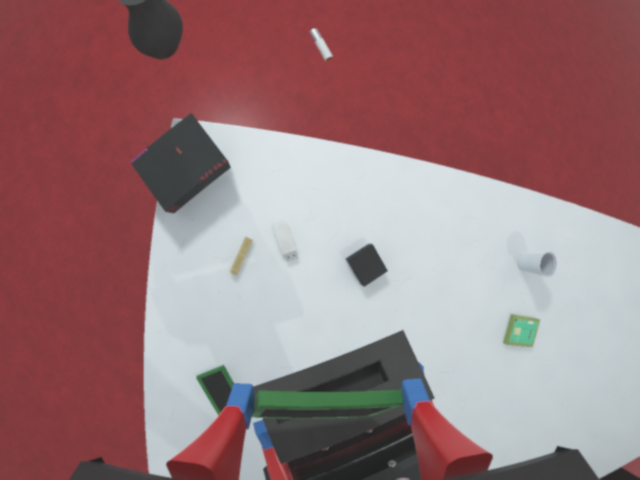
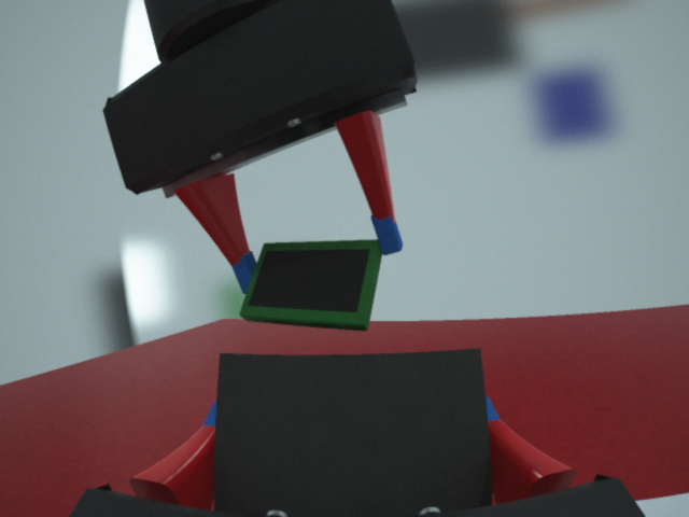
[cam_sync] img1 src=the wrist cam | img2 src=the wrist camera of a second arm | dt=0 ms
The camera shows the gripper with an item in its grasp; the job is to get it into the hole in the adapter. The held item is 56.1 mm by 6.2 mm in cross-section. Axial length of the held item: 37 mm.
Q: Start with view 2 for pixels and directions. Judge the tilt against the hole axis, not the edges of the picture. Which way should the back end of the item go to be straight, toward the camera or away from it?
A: Toward the camera, by 2°.
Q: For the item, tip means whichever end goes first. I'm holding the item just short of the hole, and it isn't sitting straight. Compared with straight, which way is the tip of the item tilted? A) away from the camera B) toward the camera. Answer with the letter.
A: B
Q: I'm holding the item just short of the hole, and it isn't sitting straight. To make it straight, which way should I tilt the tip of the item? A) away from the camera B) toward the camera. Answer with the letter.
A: A
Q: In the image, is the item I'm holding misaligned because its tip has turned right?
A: No
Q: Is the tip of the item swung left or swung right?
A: It's swung left.
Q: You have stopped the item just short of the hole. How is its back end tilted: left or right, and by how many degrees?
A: Right, 13°
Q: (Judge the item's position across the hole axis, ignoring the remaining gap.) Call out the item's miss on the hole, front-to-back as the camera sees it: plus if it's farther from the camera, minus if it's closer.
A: -4.6 mm
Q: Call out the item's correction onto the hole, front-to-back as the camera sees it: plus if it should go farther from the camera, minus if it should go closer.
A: +4.6 mm
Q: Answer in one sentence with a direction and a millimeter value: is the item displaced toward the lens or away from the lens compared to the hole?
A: It is displaced 4.6 mm toward the lens.
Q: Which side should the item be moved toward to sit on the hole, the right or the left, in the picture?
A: right
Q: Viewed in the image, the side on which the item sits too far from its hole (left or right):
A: Left
